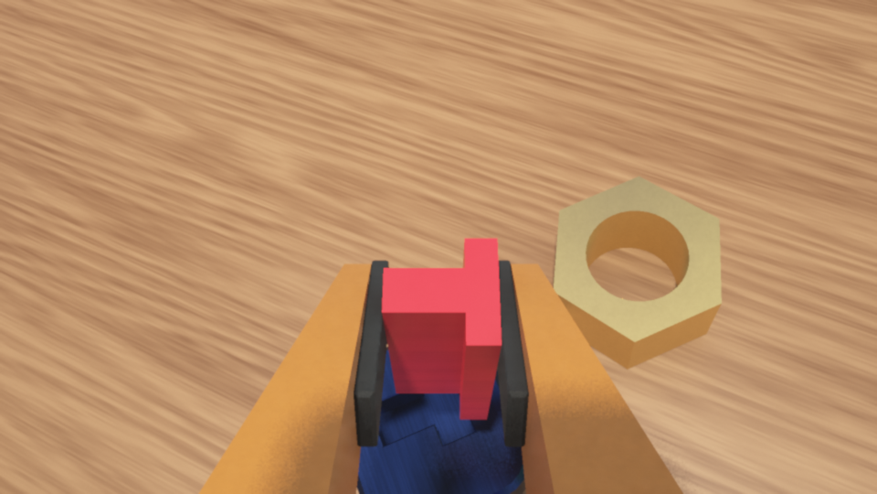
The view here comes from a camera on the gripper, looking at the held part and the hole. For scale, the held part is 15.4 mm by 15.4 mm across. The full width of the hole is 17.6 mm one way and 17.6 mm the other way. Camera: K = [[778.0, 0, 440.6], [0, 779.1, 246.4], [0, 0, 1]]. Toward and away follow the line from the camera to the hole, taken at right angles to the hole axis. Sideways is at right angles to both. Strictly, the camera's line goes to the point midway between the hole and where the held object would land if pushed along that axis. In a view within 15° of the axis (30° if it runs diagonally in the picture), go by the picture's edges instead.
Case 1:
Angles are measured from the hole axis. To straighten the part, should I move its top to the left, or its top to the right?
Top to the left
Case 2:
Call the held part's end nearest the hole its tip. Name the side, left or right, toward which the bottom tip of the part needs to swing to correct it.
right
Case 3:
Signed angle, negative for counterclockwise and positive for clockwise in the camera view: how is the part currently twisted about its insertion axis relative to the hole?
22°
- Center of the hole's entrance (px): (416, 408)
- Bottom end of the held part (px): (441, 375)
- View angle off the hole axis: 18°
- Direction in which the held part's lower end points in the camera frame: [0.00, 0.46, 0.89]
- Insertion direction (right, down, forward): [0.13, 0.45, 0.88]
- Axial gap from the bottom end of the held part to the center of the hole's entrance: 19.9 mm
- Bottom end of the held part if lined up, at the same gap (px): (399, 377)
